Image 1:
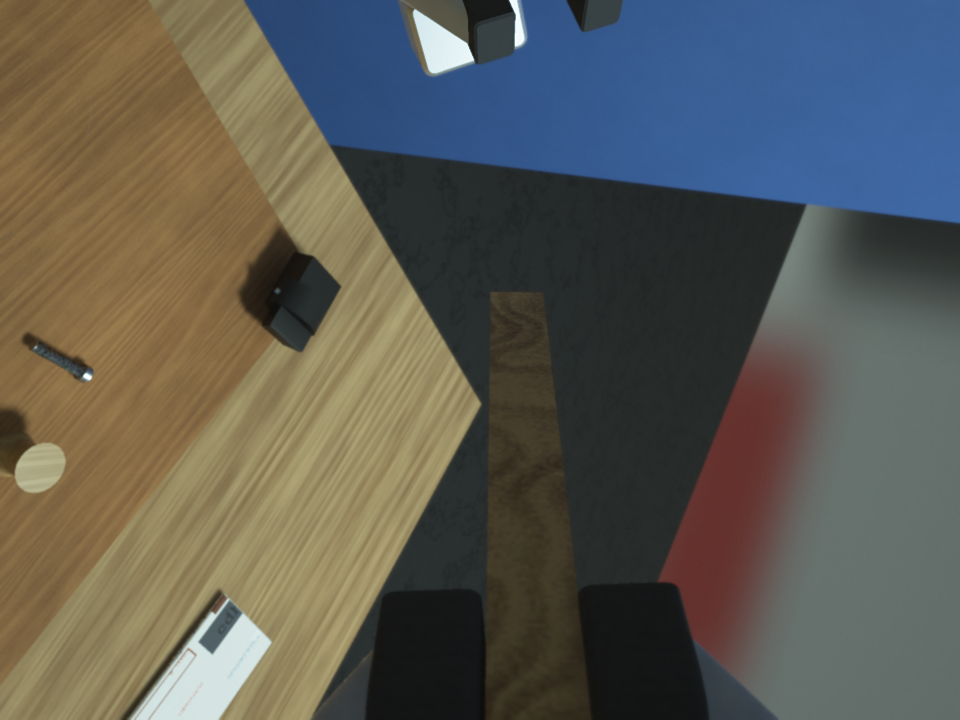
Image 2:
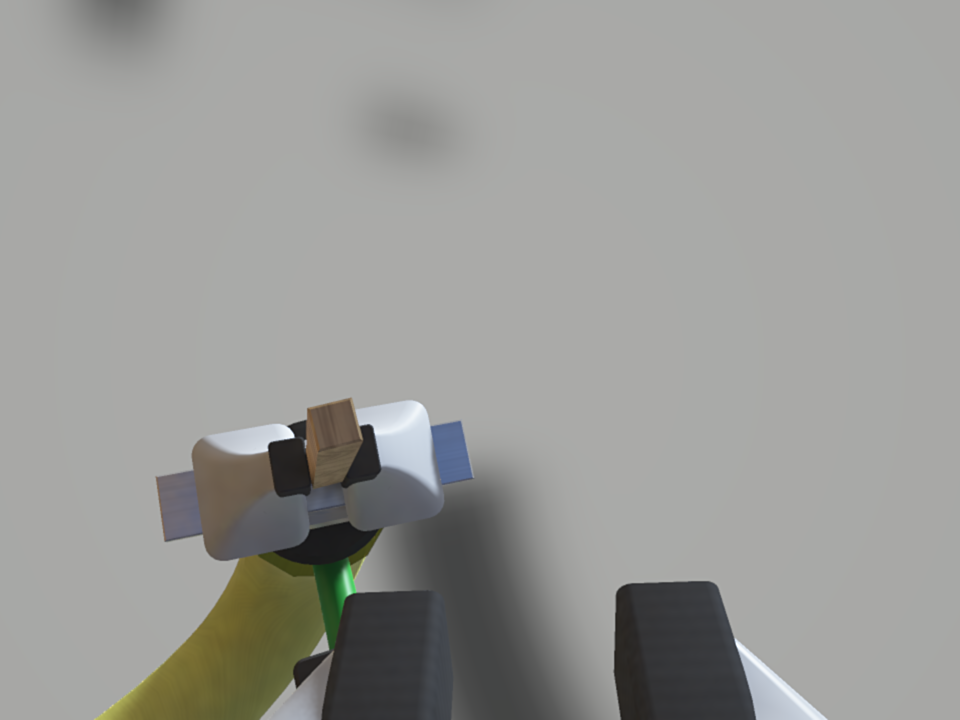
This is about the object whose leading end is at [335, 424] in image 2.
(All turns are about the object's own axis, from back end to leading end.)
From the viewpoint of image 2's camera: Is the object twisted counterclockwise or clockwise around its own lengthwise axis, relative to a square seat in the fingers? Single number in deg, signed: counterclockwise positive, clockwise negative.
3.8
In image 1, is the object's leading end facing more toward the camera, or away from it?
Away
